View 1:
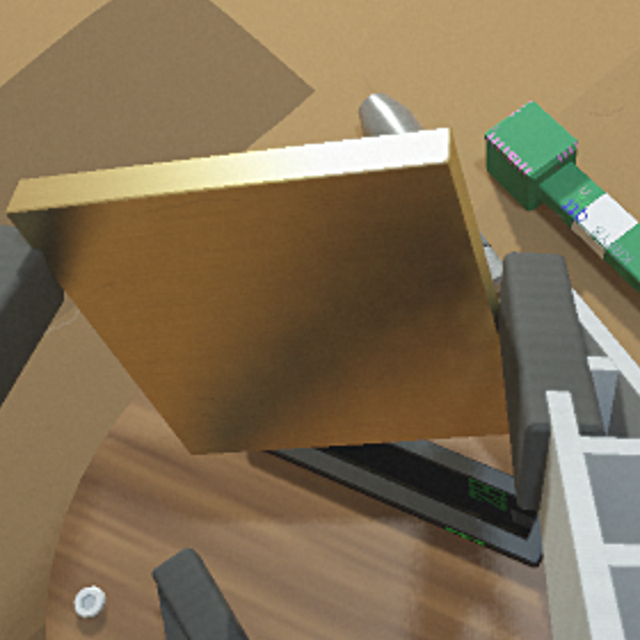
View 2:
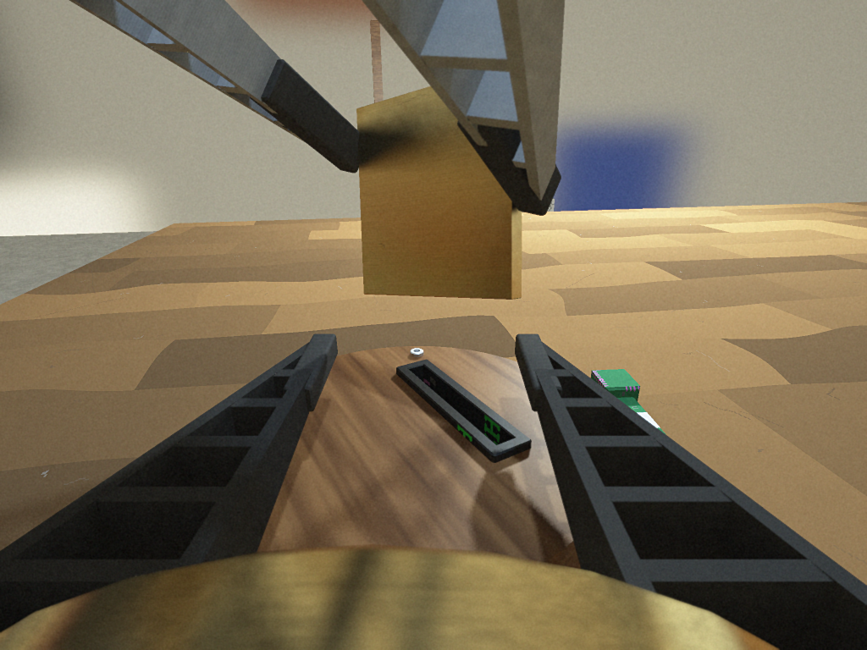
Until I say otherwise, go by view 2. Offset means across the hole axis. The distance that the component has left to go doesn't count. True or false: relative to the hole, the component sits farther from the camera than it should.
False
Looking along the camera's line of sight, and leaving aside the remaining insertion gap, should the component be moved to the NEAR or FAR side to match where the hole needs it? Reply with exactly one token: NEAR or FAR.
FAR
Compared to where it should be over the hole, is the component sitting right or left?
left
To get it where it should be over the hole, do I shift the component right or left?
right
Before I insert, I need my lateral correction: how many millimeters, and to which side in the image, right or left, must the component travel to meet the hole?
6 mm, right
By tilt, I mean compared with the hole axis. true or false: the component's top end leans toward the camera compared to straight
false
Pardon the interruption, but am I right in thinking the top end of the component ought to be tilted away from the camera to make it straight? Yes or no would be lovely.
No
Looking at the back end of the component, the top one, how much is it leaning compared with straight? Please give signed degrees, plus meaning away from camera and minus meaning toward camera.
+14.4°
